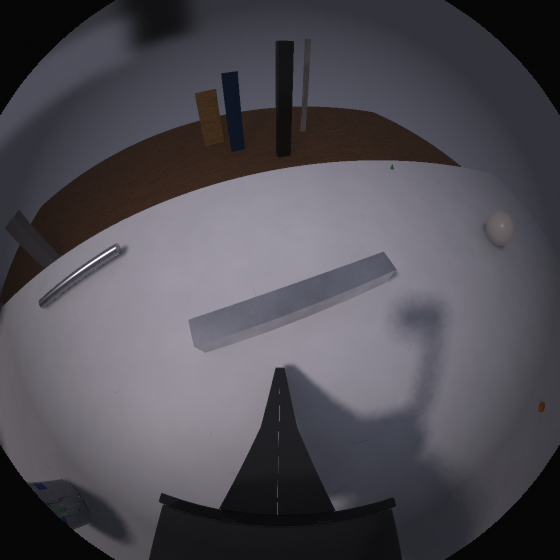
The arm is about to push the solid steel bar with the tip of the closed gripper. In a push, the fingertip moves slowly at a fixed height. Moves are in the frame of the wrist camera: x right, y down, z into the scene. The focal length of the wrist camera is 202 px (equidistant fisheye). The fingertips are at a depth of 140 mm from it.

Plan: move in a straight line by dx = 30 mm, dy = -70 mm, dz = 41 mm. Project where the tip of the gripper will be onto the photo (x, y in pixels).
(312, 279)

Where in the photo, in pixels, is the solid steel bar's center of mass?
(302, 300)

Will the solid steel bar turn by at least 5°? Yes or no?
No
